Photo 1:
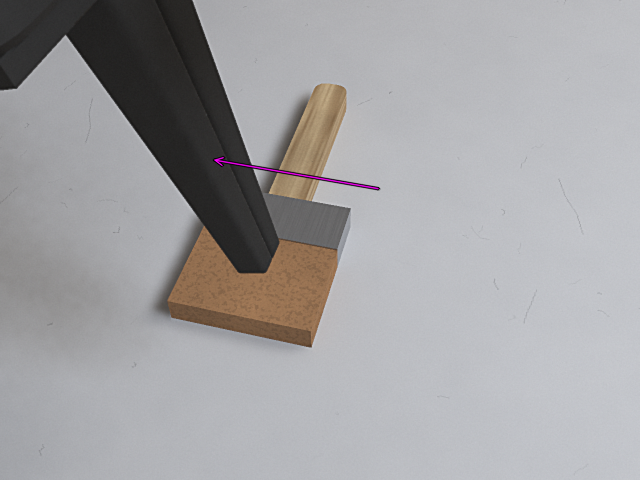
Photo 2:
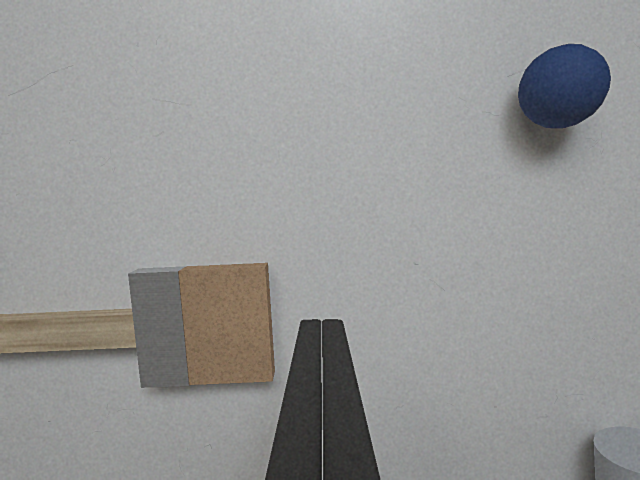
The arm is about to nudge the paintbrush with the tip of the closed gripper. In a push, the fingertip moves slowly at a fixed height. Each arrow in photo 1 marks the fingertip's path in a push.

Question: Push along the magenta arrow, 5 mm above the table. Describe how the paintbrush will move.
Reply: It slides, and turns counterclockwise by about 45° (seen from above).

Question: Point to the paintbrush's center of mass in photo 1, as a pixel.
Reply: (281, 220)
